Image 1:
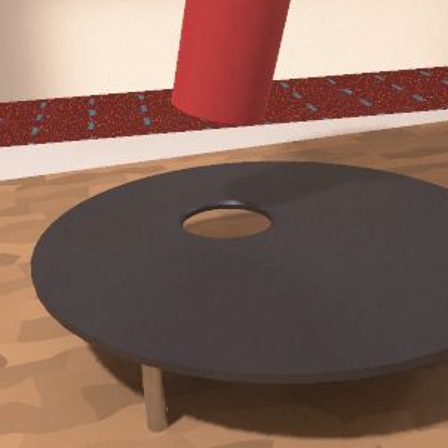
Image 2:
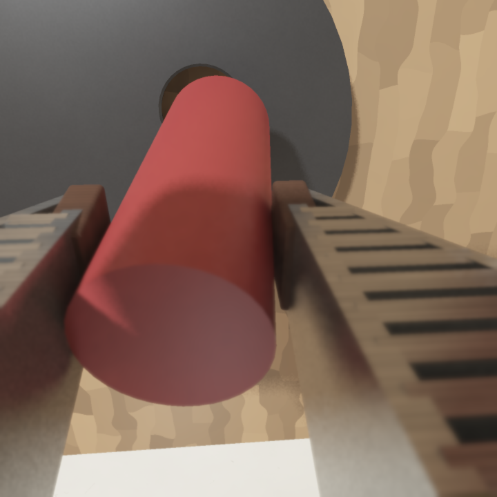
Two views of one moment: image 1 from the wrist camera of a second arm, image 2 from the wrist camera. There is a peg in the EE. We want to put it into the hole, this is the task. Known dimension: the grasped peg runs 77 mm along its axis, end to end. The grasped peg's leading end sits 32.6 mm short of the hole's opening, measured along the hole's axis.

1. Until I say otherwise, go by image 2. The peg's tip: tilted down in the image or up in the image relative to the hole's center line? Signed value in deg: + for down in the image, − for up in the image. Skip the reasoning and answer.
-10
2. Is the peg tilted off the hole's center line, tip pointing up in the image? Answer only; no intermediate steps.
Yes
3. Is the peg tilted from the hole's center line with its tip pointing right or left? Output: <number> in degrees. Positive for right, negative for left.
+6
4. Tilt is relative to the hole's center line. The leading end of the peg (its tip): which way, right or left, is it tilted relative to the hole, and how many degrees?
Right, 6°
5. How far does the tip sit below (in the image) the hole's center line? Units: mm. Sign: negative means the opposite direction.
-0.4
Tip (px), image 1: (218, 107)
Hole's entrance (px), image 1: (226, 218)
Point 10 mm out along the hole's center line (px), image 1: (225, 187)
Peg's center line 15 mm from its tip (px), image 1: (228, 53)
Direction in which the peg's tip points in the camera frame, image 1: [-0.14, 0.81, 0.56]
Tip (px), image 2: (219, 127)
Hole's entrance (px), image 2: (202, 110)
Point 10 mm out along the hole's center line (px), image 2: (202, 115)
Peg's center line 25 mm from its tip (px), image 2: (210, 168)
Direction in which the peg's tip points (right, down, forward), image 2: [0.03, -0.60, 0.80]
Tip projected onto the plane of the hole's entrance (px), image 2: (217, 109)
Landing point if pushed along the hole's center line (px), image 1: (220, 212)
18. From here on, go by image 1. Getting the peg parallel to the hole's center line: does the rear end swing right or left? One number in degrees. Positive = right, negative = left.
-12
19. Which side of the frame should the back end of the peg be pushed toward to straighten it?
Left
